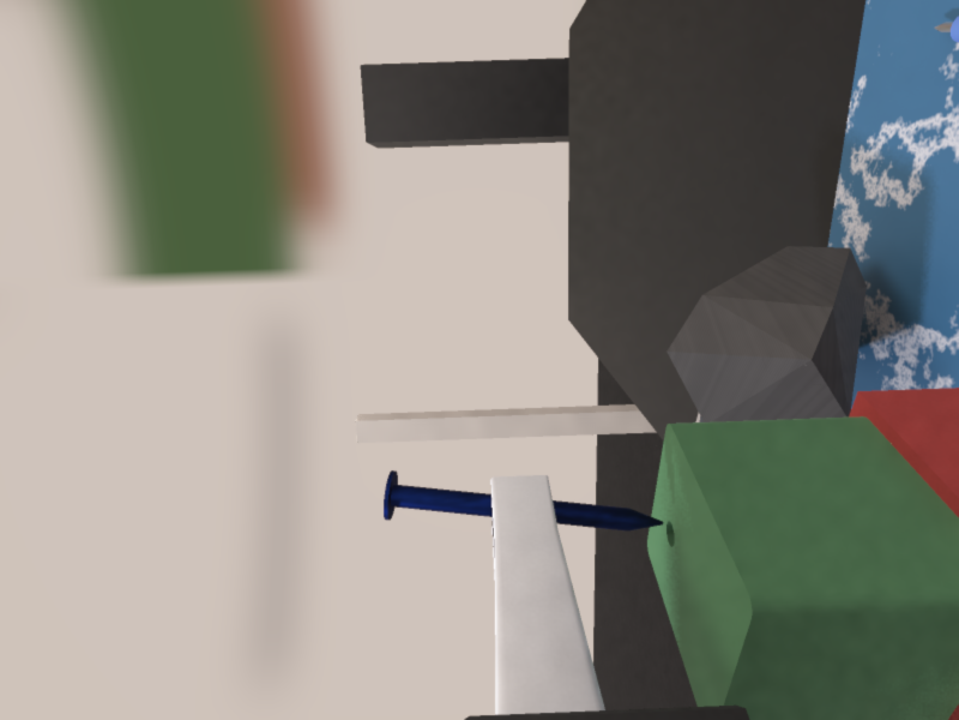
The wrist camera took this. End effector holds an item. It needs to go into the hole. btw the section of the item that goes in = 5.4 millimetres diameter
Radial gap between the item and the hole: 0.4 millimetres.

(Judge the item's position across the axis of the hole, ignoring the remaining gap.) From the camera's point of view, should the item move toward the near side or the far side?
Toward the far side.
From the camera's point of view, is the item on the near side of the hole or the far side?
The near side.
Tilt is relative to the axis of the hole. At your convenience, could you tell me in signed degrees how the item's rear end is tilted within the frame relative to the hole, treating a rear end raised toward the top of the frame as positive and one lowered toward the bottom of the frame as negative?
+8°
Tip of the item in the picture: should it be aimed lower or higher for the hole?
higher
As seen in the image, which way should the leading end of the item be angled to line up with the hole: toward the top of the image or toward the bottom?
top
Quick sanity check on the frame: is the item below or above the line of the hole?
Above
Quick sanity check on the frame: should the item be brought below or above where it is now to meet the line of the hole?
Below
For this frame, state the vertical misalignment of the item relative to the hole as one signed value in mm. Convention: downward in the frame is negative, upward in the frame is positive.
+3 mm
